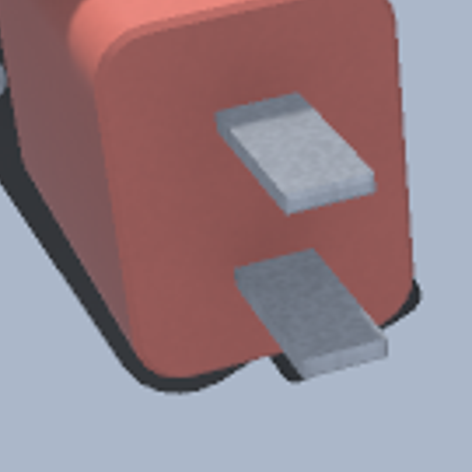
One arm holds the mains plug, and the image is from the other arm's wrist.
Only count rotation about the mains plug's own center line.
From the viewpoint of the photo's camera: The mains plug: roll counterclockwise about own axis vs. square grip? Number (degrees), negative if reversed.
-21.3
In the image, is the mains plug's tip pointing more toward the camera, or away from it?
Toward
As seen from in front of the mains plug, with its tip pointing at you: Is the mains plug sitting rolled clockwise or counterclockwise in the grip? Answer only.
Clockwise
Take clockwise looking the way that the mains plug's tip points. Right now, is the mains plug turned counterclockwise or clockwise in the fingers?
Counterclockwise
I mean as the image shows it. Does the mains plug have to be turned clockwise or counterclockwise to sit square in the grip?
Counterclockwise
